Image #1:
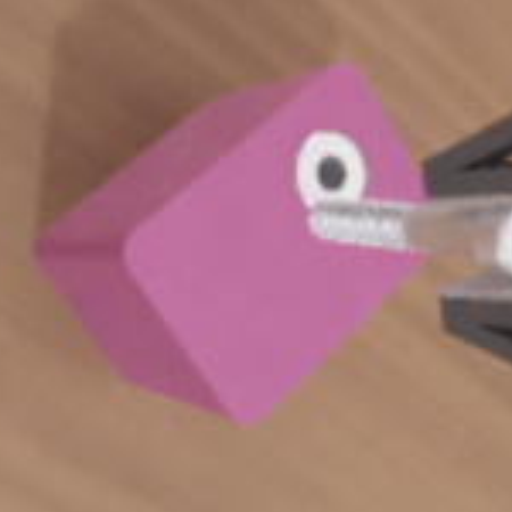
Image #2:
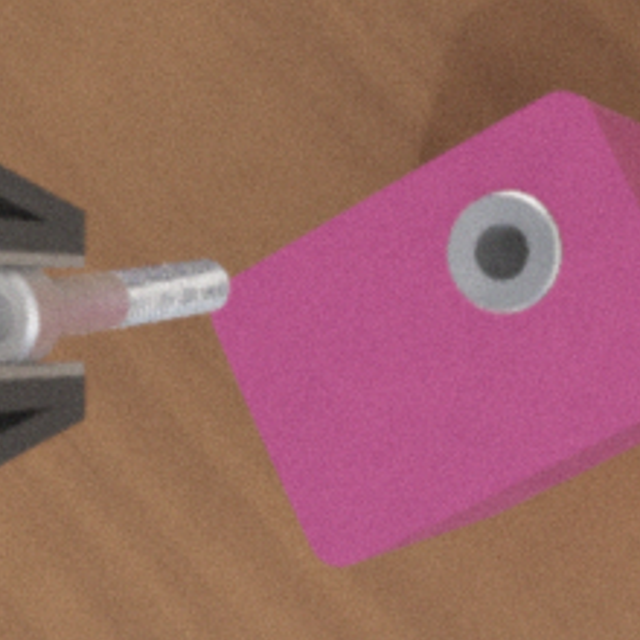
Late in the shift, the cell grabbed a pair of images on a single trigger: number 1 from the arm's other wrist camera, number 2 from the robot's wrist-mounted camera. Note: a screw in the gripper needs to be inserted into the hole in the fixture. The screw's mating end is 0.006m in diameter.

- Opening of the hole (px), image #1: [331, 173]
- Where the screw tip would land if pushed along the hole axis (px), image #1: [224, 221]
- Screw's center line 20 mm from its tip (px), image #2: [110, 299]
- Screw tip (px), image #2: [207, 285]
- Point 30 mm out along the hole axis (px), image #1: [438, 161]
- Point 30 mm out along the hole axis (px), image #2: [403, 240]
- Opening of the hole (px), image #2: [501, 252]
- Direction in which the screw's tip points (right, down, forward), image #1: [-0.30, -0.09, 0.95]
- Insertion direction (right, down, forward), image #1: [-0.27, 0.00, 0.96]
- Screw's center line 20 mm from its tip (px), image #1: [416, 227]
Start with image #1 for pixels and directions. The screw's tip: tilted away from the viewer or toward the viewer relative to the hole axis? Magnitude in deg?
1° toward
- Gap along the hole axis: 30.7 mm
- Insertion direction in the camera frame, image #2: [0.26, 0.00, 0.97]
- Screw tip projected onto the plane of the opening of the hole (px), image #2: [329, 289]
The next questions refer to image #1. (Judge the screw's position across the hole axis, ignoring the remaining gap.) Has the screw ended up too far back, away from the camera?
No
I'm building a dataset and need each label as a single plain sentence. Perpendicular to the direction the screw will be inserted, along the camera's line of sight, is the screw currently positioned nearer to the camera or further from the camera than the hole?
It is positioned nearer to the camera.
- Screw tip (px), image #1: [324, 216]
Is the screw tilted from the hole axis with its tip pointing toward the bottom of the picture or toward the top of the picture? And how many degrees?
5° up
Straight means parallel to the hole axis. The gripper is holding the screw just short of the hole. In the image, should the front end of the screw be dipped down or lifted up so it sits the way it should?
down
